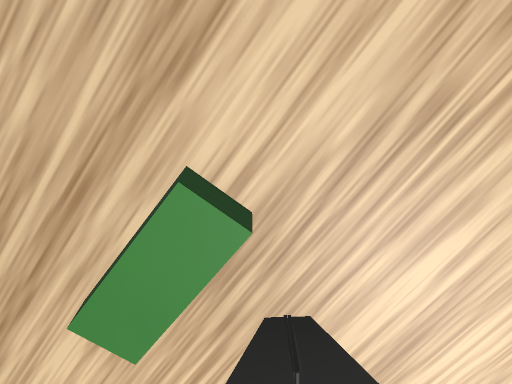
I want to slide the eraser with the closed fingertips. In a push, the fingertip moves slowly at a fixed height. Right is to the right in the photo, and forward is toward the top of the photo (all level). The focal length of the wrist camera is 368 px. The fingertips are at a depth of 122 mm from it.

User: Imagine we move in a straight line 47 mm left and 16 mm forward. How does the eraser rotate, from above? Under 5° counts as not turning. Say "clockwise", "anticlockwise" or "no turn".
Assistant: clockwise

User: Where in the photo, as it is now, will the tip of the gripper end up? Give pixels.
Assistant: (139, 296)

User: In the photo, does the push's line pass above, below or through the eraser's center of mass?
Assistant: Below it
